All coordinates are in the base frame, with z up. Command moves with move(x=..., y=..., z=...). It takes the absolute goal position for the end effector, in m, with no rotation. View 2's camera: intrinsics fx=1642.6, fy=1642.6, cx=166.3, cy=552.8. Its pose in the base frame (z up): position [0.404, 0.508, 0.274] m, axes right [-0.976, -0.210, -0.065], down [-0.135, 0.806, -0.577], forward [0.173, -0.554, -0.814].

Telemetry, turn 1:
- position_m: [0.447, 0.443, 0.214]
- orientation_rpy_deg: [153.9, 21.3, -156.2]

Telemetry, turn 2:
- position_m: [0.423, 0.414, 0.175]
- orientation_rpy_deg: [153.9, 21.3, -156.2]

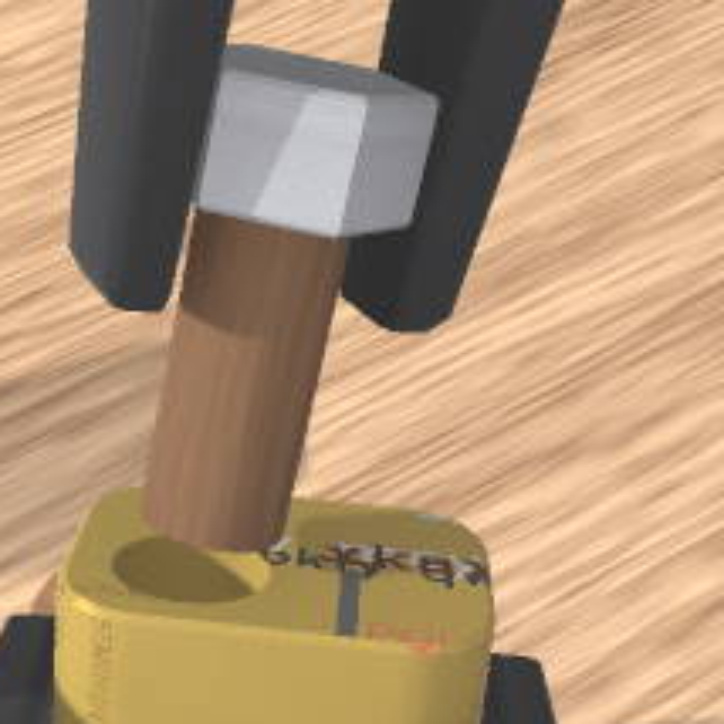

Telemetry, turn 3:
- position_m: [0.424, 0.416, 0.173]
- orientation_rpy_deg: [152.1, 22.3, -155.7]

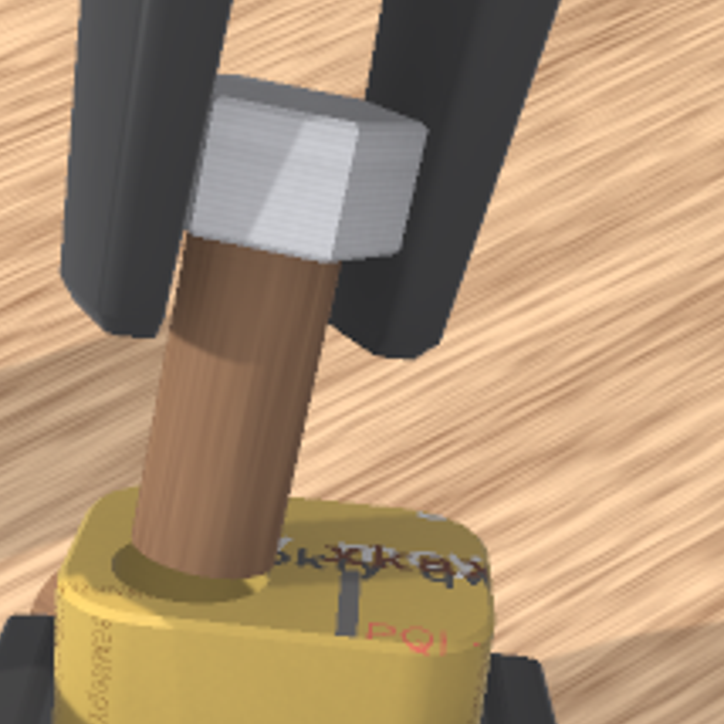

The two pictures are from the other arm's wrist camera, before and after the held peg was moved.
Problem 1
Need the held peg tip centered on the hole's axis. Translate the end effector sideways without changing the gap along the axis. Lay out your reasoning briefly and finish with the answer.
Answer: Now at [0.424, 0.416, 0.173]
Move by [0.001, 0.002, 0.001]
x: 0.424 + 0.001 = 0.425
y: 0.416 + 0.002 = 0.418
z: 0.173 + 0.001 = 0.174
So: move(x=0.425, y=0.418, z=0.174)

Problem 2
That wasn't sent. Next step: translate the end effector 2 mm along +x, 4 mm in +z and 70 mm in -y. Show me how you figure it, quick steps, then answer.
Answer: Now at [0.424, 0.416, 0.173]
Move by [0.002, -0.070, 0.004]
x: 0.424 + 0.002 = 0.426
y: 0.416 - 0.070 = 0.346
z: 0.173 + 0.004 = 0.177
So: move(x=0.426, y=0.346, z=0.177)
